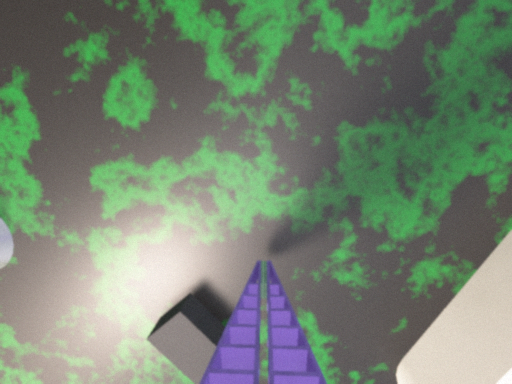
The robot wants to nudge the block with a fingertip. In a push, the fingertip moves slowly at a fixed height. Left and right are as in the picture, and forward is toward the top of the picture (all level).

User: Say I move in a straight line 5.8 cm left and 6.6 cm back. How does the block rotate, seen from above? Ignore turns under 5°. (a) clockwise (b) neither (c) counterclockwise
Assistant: c
